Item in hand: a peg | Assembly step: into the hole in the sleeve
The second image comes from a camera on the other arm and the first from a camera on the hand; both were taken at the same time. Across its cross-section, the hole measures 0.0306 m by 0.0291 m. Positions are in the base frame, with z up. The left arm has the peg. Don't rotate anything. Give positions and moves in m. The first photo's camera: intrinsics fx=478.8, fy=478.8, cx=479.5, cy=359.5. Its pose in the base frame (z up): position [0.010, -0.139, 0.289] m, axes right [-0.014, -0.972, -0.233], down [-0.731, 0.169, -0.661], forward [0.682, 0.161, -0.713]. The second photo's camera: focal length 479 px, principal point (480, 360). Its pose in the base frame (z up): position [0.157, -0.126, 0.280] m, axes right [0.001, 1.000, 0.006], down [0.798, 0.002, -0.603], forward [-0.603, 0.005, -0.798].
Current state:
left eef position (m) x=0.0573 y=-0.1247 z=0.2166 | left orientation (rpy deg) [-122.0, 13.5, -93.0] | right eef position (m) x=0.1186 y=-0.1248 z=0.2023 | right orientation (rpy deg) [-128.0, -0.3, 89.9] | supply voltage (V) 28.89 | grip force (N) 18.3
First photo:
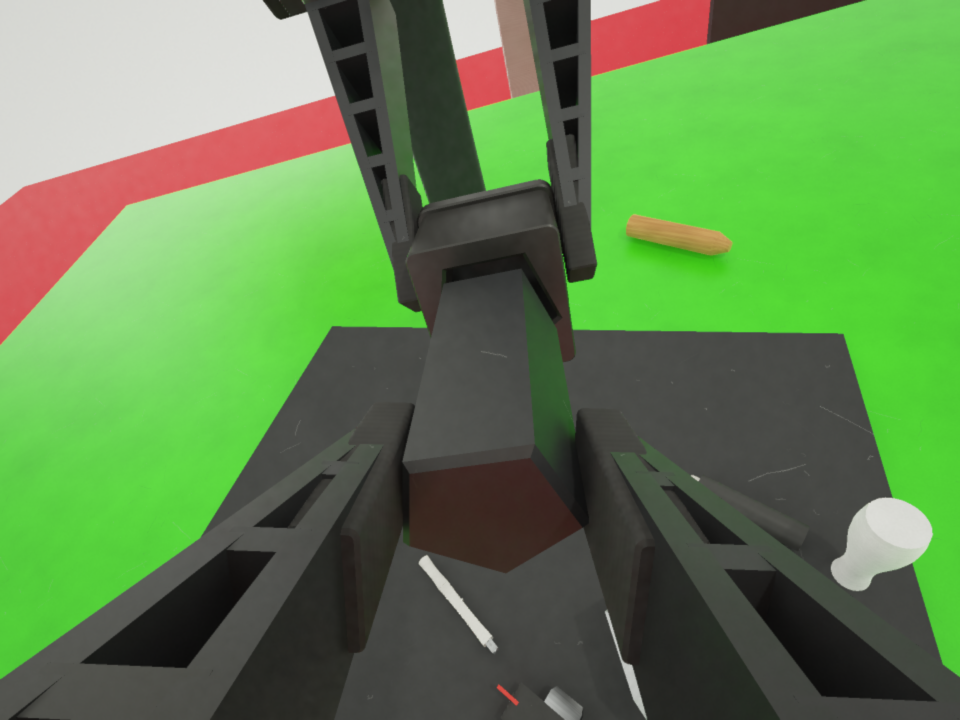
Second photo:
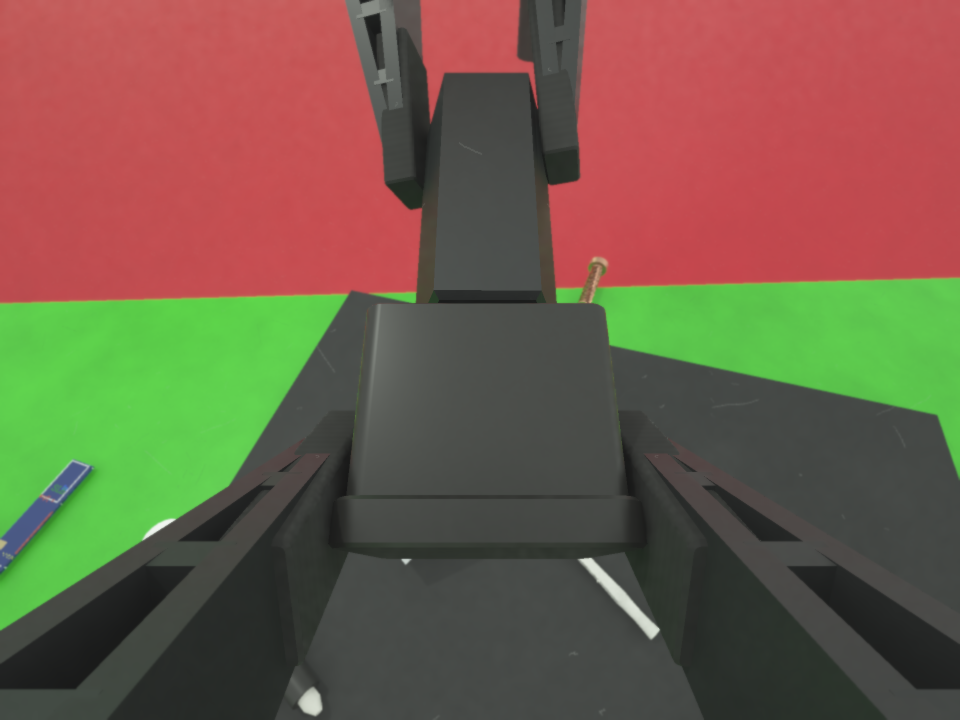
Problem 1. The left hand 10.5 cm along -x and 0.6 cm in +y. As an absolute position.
x=-0.0477 y=-0.1187 z=0.2166
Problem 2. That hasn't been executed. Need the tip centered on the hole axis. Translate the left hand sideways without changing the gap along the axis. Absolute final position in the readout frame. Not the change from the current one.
x=0.0572 y=-0.1250 z=0.2163
